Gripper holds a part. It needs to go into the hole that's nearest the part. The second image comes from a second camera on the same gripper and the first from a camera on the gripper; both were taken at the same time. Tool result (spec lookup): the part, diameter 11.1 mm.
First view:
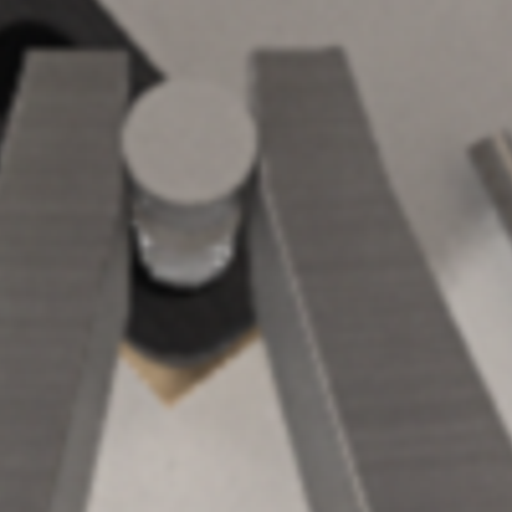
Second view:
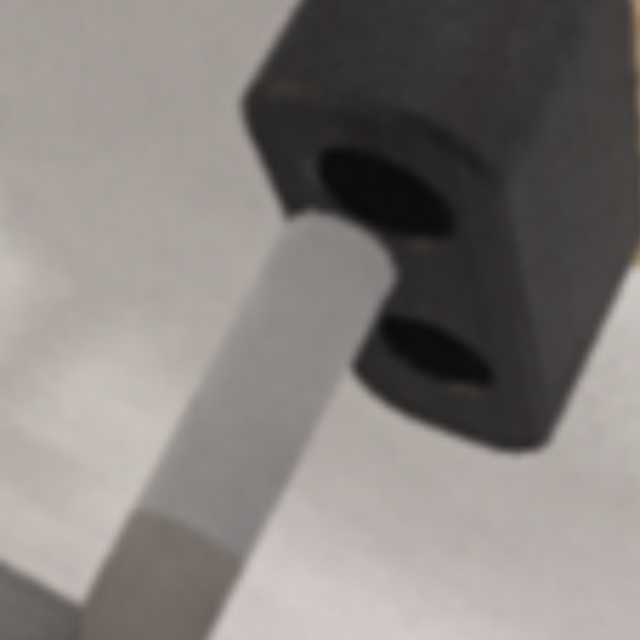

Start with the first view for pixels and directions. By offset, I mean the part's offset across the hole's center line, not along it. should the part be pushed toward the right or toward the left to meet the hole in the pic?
toward the left
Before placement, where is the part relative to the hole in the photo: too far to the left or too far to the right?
It's too far to the right.
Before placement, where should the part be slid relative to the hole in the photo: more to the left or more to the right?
It should be slid more to the left.
